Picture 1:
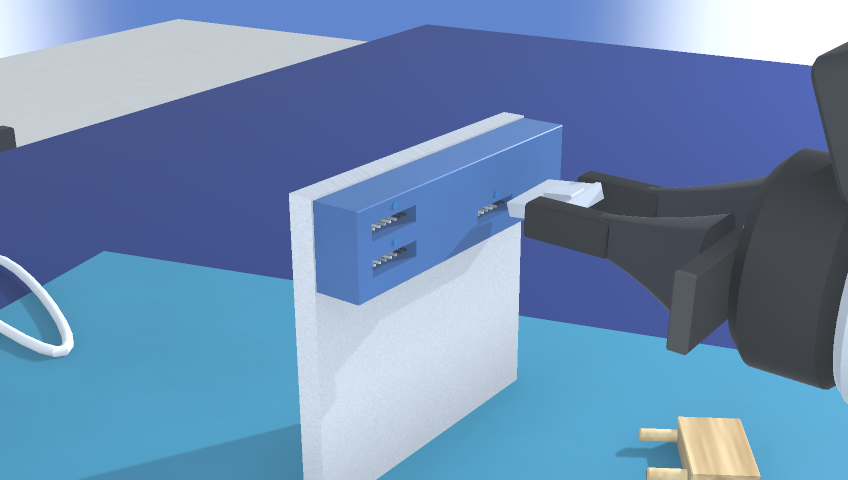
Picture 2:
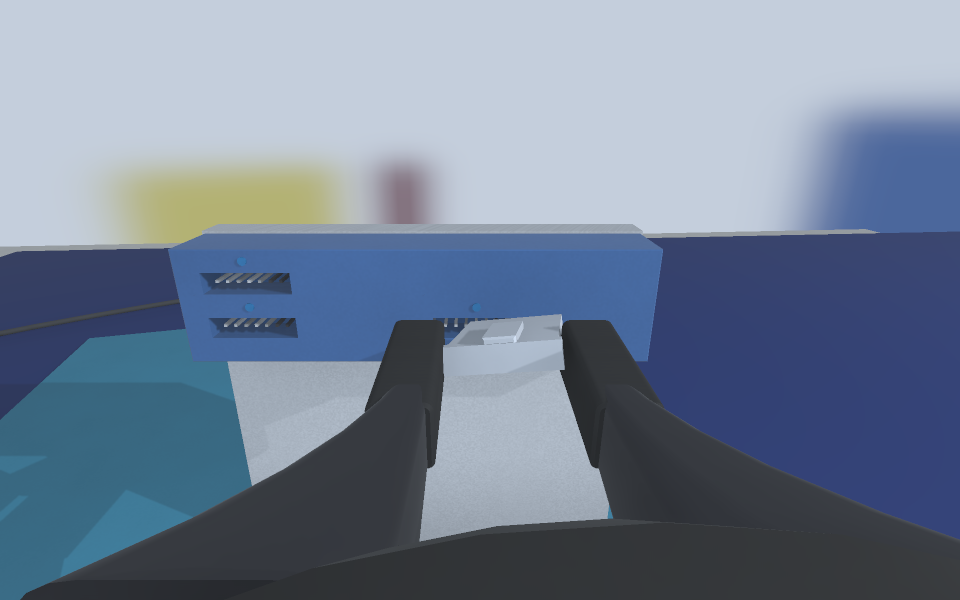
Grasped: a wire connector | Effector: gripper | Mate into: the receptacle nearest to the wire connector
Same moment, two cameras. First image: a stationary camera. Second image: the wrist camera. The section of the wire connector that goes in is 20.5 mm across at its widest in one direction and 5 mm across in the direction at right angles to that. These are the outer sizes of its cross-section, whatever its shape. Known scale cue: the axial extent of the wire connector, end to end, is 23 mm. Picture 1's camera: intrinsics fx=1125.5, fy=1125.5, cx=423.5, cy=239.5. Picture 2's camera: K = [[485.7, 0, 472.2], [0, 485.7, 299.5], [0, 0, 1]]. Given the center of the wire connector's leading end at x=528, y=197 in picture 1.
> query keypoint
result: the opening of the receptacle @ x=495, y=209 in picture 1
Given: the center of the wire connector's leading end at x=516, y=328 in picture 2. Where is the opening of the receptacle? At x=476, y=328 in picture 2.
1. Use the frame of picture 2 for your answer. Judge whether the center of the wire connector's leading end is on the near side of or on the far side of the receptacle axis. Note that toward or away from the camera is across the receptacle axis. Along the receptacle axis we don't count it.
near side

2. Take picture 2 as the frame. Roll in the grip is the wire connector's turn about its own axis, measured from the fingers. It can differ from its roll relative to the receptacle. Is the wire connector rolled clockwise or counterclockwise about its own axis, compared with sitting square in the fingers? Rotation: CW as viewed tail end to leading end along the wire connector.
counterclockwise

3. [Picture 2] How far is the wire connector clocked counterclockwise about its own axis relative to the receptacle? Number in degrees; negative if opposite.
+9

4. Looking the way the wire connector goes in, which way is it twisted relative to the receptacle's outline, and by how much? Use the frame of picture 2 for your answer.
Counterclockwise, 9°

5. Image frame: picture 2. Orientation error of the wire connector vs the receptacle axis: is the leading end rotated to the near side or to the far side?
far side
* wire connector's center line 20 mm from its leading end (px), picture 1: x=573, y=202
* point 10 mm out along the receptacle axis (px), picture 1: x=521, y=215
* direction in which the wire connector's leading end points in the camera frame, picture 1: [-0.64, -0.11, 0.76]
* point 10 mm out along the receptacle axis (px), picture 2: x=476, y=346
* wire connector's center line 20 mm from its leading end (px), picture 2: x=503, y=354
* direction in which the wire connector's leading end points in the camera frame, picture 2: [0.21, -0.18, 0.96]
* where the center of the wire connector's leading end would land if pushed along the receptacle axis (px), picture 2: x=513, y=316
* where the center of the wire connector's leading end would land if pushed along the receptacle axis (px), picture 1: x=510, y=193

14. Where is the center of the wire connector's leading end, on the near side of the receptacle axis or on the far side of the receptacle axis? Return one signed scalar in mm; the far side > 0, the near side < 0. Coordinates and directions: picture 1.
+7

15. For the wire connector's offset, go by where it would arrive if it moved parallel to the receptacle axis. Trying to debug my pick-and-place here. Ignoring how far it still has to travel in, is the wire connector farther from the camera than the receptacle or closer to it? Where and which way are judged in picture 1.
Farther

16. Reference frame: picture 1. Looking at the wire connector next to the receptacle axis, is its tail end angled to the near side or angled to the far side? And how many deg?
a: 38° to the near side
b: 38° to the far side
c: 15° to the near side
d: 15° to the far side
c

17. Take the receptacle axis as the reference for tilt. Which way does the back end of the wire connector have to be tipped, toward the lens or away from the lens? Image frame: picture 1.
Away from the lens
